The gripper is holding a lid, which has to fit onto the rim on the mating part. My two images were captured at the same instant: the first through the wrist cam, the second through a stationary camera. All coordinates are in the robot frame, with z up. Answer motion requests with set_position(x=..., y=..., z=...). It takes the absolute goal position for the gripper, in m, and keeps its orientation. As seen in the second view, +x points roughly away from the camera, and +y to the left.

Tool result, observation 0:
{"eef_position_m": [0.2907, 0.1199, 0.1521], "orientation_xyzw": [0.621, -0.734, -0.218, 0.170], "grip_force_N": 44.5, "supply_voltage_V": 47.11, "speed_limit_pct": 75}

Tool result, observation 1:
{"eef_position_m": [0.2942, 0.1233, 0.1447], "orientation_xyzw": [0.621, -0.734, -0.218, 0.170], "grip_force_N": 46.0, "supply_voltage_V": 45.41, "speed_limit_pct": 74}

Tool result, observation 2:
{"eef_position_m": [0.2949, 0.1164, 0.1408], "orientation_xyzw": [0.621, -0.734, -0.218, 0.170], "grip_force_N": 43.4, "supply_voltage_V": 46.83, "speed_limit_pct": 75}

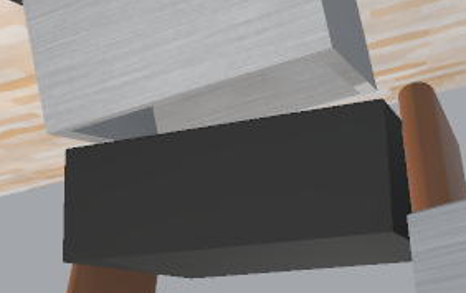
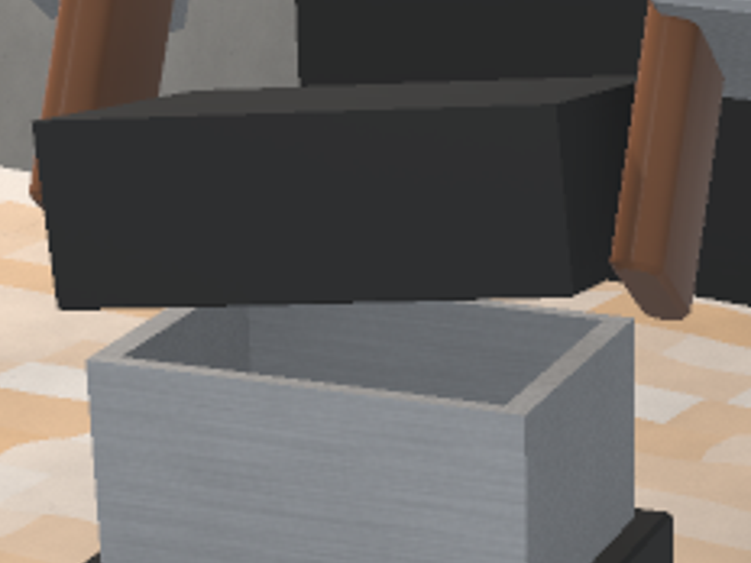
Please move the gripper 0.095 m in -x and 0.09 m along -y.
set_position(x=0.1999, y=0.0264, z=0.1408)
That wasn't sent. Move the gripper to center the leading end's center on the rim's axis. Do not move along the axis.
set_position(x=0.3007, y=0.1188, z=0.1408)
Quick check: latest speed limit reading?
75%
